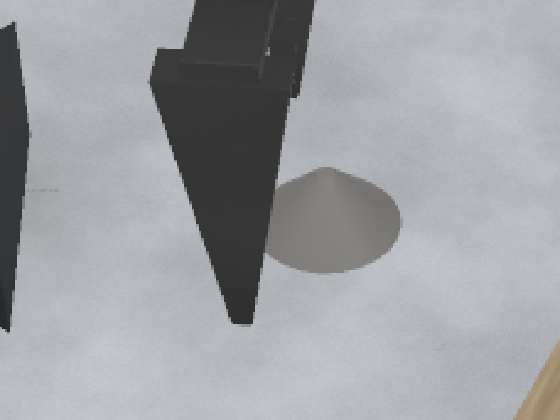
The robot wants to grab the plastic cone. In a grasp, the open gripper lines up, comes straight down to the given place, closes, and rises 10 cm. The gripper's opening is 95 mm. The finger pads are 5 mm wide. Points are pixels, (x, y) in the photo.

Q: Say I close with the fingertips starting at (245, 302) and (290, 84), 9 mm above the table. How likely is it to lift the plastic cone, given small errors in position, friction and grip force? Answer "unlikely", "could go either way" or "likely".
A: unlikely
